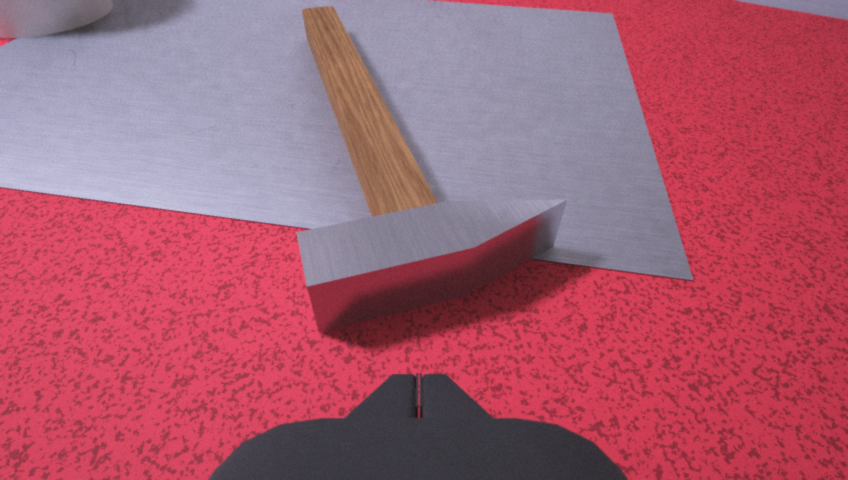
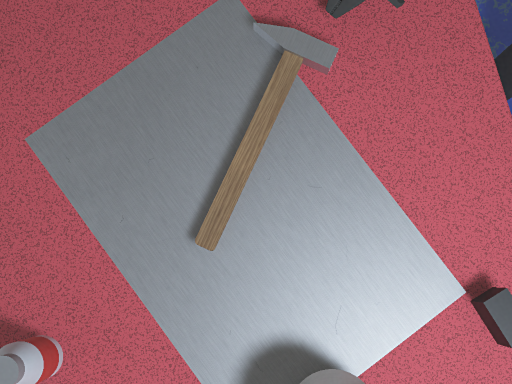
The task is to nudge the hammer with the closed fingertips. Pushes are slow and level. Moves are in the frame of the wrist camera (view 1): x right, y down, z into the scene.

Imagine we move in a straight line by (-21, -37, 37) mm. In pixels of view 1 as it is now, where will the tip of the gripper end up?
(358, 249)

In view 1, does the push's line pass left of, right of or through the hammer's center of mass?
Left of it

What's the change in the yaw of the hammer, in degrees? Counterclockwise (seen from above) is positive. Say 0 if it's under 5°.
-21

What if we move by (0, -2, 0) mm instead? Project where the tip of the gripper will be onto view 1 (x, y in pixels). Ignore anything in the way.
(419, 382)

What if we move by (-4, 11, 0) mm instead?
(403, 434)

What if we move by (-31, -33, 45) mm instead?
(334, 260)
